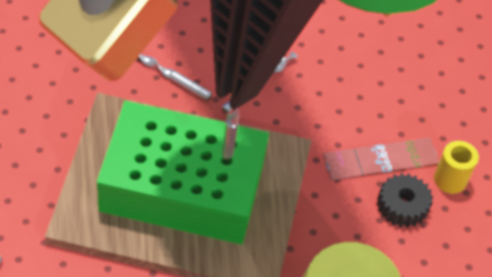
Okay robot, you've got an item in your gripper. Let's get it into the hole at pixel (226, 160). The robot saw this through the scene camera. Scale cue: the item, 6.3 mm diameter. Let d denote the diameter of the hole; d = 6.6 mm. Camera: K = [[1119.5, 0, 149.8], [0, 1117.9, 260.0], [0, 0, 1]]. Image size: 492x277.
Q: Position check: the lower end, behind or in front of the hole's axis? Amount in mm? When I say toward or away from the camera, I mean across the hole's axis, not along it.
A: 13 mm in front

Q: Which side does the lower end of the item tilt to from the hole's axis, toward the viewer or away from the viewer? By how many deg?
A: 0°

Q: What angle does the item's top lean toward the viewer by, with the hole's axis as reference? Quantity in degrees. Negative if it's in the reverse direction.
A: 0
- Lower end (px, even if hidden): (227, 154)
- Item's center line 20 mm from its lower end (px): (230, 131)
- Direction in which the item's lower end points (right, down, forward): [-0.03, 0.49, 0.87]
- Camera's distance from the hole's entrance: 60.7 cm
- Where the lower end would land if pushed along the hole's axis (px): (223, 179)
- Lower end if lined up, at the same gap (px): (230, 134)
